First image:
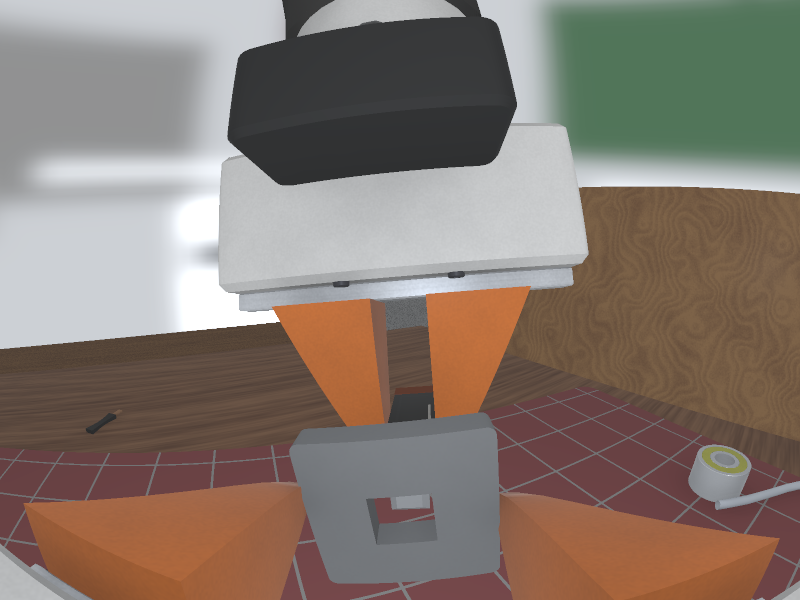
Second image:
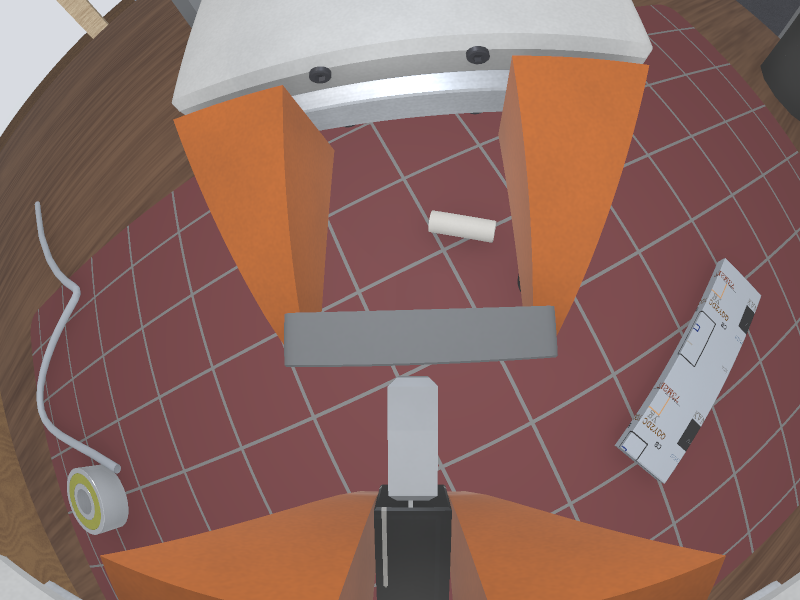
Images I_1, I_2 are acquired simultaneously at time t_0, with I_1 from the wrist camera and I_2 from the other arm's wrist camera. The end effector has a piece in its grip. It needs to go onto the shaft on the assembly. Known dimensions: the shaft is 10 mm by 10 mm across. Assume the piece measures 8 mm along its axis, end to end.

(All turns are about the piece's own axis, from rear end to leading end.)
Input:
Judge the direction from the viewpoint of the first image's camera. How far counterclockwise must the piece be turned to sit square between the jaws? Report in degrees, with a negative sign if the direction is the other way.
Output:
-10

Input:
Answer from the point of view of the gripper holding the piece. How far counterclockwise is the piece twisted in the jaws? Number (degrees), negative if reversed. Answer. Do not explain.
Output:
10

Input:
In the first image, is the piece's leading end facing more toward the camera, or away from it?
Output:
Away

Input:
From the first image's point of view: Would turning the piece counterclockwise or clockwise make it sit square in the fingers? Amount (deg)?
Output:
Clockwise, 10°
